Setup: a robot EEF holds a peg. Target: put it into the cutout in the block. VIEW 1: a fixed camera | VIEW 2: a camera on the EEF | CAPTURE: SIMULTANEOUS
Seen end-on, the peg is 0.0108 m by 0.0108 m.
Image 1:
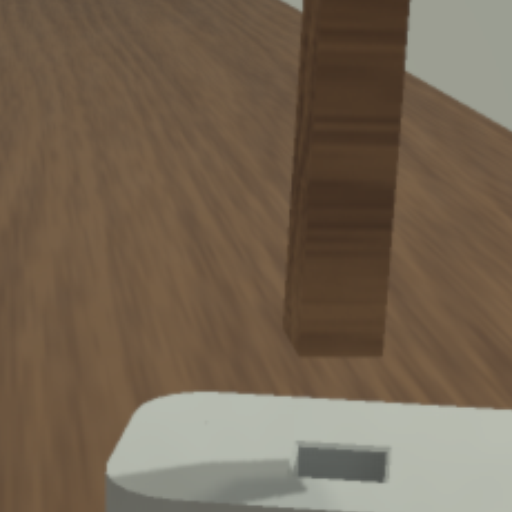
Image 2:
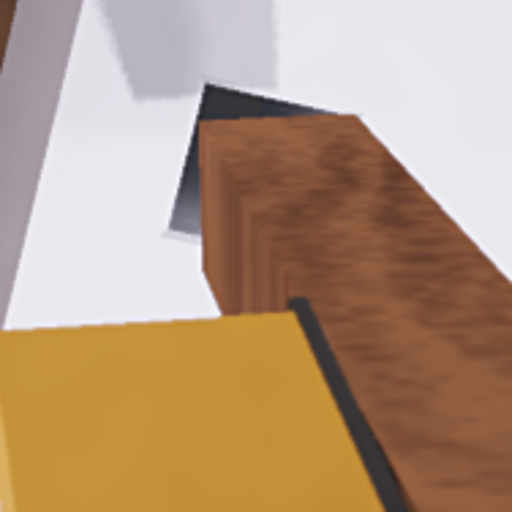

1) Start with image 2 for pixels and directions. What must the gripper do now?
Roll the peg 16 deg clockwise, as seen from its rear end. Move the peg 2 mm right and 2 mm down in the image. Then guide it straight in.
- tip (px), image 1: (331, 343)
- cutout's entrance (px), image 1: (340, 461)
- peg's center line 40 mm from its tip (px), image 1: (353, 33)
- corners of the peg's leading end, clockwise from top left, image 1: (282, 330), (362, 330), (382, 357), (298, 357)
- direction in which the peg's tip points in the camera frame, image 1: [-0.05, 0.97, 0.22]
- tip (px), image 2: (277, 192)
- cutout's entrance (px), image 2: (260, 174)
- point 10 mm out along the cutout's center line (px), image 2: (283, 200)
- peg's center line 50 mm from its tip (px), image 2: (429, 430)
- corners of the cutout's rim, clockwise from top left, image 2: (205, 83), (354, 116), (314, 262), (167, 231)
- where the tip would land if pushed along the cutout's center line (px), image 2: (239, 149)
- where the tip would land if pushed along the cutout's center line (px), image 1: (327, 466)
